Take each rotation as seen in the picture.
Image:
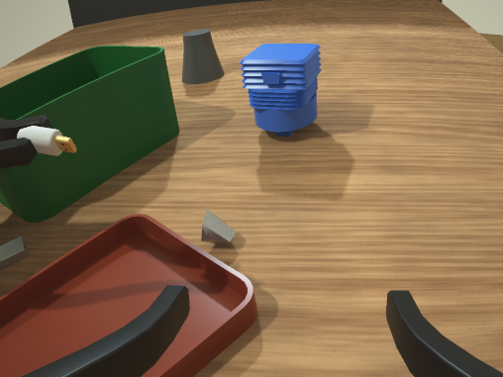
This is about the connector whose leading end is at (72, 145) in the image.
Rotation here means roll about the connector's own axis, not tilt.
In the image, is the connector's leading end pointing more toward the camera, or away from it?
toward
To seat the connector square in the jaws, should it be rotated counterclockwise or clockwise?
clockwise
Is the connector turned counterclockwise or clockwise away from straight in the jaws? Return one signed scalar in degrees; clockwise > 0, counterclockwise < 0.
-16
